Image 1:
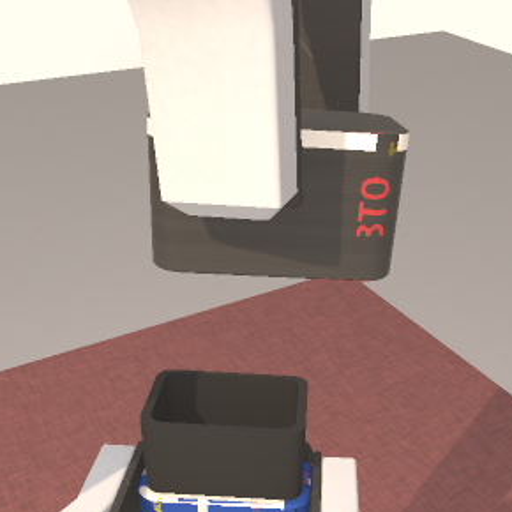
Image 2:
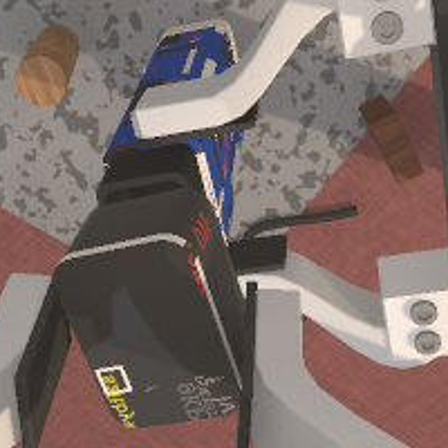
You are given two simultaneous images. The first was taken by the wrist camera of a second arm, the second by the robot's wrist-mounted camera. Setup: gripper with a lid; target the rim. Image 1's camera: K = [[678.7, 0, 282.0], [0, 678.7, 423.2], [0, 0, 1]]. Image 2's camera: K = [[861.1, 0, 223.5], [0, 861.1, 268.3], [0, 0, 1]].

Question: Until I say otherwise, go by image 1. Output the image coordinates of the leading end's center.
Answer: [271, 252]

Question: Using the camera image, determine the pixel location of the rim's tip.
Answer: [227, 399]

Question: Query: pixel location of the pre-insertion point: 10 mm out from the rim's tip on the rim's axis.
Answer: [226, 349]

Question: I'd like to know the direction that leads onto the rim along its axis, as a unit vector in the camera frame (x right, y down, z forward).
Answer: [-0.03, 0.82, 0.57]

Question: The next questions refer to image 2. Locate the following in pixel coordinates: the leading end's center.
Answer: [172, 280]

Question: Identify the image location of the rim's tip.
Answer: [156, 241]

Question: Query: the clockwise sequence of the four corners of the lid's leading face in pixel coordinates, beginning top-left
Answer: [78, 210], [205, 181], [260, 346], [142, 366]

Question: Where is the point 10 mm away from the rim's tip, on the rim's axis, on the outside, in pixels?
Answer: [149, 265]

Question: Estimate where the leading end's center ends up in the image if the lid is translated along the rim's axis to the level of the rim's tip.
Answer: [191, 199]

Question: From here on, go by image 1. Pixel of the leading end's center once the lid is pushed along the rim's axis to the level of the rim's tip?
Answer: [267, 430]

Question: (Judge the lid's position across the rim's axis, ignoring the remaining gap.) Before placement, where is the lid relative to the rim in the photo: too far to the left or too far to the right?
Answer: It's too far to the right.

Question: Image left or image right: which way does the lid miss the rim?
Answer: Image right

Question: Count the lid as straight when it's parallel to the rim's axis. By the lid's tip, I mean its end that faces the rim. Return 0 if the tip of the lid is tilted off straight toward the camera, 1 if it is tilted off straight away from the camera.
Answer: 0

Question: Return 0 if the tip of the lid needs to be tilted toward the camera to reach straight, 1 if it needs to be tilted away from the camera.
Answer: 1

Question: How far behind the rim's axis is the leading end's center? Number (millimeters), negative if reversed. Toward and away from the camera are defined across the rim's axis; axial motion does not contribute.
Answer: -9.9

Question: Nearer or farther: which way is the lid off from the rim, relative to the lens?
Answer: Nearer

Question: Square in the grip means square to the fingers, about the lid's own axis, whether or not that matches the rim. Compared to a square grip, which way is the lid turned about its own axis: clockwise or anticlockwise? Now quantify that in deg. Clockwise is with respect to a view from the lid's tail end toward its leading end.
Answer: anticlockwise, 19.2 degrees

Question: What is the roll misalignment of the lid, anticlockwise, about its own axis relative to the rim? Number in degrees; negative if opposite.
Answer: 4.5

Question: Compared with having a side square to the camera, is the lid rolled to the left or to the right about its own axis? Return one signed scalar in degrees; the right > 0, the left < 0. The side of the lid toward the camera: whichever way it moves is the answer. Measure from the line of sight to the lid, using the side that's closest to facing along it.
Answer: 1.5

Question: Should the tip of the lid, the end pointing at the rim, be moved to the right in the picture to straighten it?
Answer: Yes
